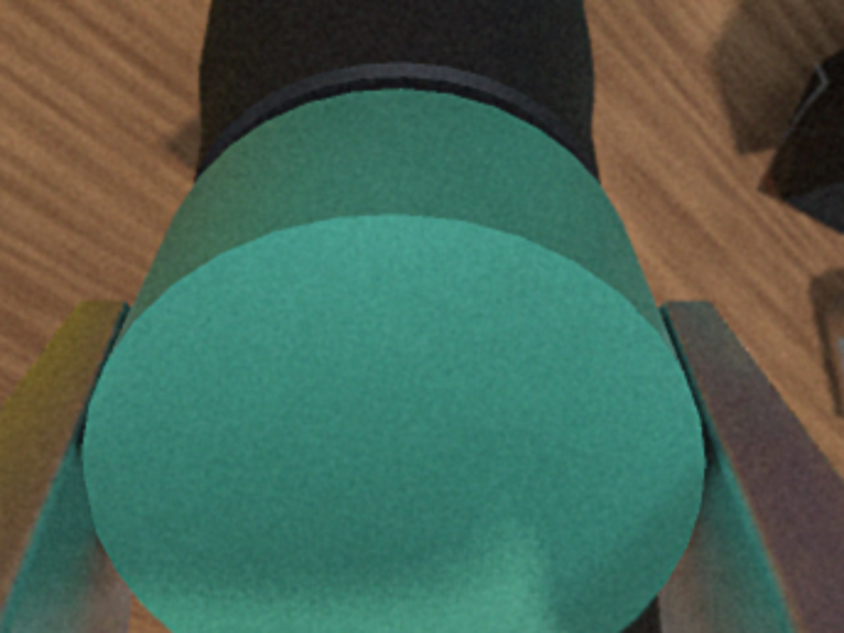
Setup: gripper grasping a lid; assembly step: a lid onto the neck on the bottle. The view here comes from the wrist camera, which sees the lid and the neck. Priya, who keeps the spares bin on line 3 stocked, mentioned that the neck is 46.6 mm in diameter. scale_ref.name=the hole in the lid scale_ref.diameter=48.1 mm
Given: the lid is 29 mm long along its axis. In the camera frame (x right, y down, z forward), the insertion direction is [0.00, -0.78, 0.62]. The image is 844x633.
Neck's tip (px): (396, 242)
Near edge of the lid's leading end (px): (397, 88)
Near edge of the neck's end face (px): (396, 76)
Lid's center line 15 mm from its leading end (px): (394, 406)
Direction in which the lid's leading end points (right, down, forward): [0.01, -0.53, 0.85]
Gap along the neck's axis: 12.8 mm
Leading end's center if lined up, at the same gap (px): (397, 328)
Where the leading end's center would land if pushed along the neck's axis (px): (396, 240)
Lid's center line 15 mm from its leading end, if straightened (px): (397, 444)
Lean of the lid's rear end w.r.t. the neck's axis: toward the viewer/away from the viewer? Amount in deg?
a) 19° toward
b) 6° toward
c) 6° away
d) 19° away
a
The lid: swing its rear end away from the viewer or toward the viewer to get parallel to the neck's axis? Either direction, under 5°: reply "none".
Away
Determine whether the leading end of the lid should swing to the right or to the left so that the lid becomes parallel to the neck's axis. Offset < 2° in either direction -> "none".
none
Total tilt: 19°
